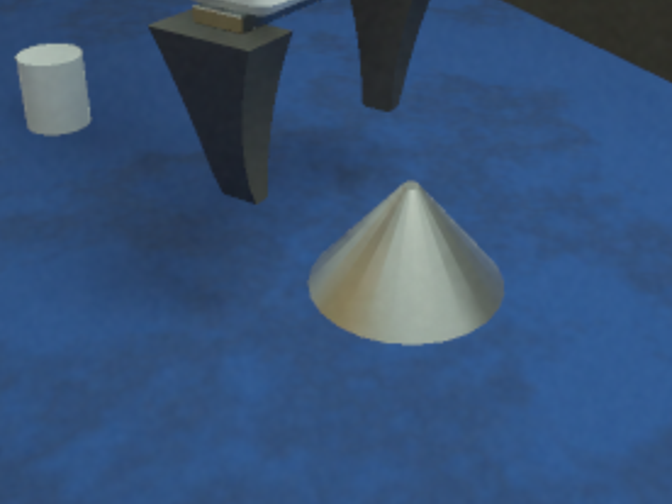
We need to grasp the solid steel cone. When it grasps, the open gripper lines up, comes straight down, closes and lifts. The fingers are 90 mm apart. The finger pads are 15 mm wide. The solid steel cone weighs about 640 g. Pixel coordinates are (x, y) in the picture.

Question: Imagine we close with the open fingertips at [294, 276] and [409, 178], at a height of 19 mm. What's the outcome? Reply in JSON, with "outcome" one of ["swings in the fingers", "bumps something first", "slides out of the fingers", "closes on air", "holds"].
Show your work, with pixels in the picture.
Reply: Way in: clear.
The fingers overlap it by 9 mm from their tips.
They meet a corner or a slope.
That's too steep for friction to hold.
Answer: {"outcome": "slides out of the fingers"}
